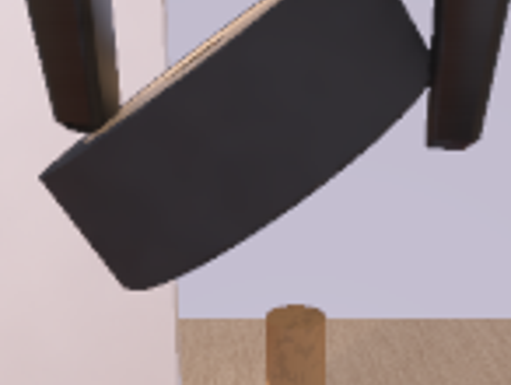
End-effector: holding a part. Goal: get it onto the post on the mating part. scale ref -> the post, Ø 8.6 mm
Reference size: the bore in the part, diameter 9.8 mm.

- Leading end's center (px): (275, 177)
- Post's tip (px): (295, 316)
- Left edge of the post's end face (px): (265, 316)
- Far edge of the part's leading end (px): (282, 139)
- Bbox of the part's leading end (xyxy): [125, 63, 438, 293]
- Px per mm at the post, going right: 7.1
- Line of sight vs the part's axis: 81 degrees
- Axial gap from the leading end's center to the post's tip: 18.6 mm
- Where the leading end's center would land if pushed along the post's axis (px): (276, 308)
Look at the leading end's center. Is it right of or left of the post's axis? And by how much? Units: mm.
Left, 2.7 mm
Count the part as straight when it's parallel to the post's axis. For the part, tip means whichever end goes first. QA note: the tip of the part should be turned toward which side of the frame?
Left
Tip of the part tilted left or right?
Right
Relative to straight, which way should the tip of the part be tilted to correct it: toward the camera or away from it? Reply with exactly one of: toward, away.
away
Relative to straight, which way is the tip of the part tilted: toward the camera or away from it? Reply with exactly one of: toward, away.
toward
